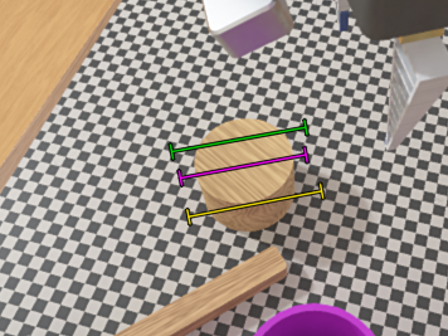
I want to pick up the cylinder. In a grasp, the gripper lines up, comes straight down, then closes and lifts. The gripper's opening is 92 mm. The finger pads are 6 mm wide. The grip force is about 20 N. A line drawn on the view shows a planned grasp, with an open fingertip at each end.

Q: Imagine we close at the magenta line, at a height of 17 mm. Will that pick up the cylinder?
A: Yes
